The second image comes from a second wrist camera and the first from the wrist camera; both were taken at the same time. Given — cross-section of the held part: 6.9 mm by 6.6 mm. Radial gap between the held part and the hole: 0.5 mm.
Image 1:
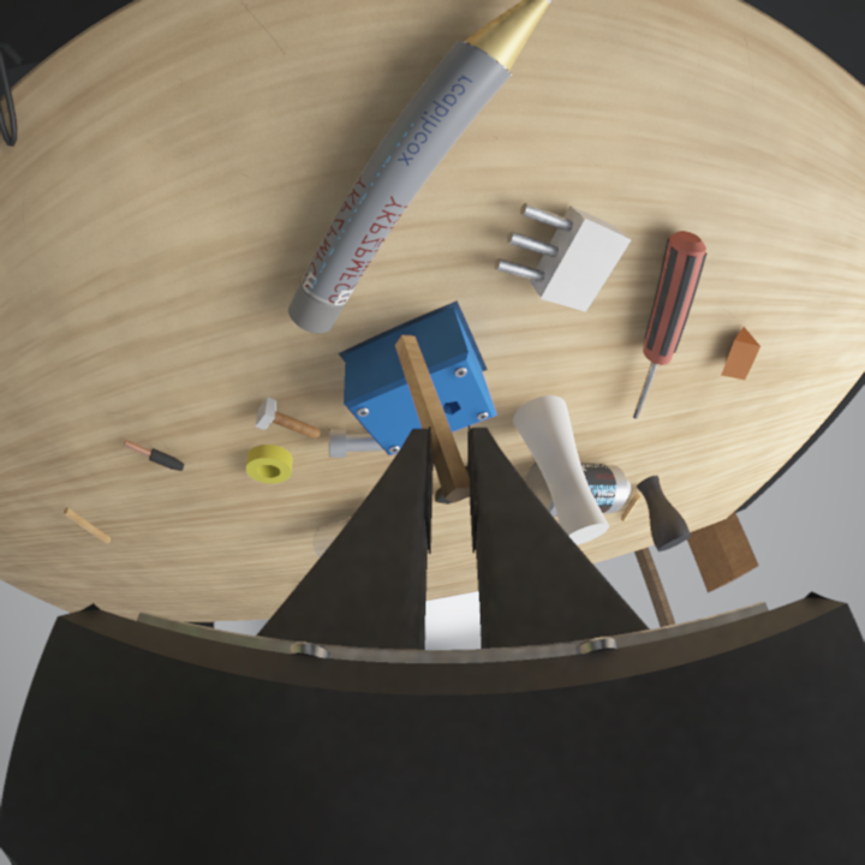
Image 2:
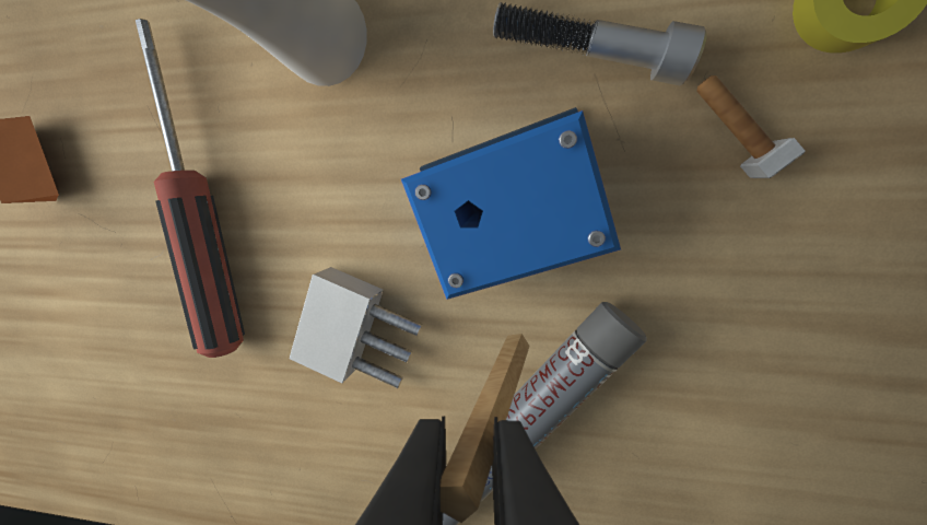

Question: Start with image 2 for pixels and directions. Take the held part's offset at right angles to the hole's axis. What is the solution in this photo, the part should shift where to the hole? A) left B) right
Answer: A
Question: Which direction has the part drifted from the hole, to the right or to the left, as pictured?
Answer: It has drifted to the right.
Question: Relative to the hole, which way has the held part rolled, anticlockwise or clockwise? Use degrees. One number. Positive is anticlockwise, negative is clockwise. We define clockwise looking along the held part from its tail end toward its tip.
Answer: -21.0
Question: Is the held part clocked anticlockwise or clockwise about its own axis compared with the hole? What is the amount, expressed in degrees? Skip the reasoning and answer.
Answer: 21.0 degrees clockwise
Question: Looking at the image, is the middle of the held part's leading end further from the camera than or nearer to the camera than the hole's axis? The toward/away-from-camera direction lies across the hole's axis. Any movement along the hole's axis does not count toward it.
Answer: Further
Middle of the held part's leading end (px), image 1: [406, 343]
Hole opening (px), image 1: [451, 408]
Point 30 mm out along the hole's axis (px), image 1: [465, 469]
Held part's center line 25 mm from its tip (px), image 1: [424, 395]
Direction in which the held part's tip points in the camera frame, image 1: [-0.27, -0.75, 0.60]
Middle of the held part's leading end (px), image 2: [517, 343]
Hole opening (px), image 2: [468, 215]
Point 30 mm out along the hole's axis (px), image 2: [446, 238]
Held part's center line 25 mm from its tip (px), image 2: [499, 389]
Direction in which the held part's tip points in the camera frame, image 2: [0.29, -0.23, 0.93]
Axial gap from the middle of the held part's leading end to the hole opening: 3 mm
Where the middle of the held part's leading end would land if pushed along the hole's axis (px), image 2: [517, 339]
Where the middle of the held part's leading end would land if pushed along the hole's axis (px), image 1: [405, 337]
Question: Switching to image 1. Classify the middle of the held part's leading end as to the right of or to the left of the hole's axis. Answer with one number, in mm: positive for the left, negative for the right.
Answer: 11
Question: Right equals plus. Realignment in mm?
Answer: 11 mm
